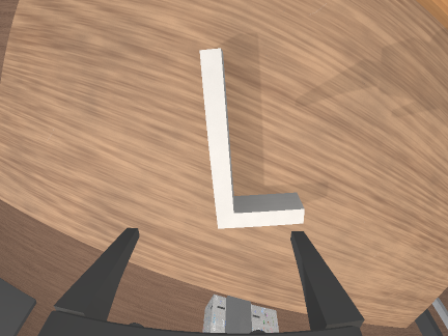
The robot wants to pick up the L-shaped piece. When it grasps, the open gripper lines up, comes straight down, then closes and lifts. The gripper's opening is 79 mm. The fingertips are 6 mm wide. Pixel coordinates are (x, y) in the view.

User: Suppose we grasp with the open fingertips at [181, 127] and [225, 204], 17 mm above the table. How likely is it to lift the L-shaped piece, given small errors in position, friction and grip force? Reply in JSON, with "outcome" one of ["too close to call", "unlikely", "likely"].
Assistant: {"outcome": "unlikely"}
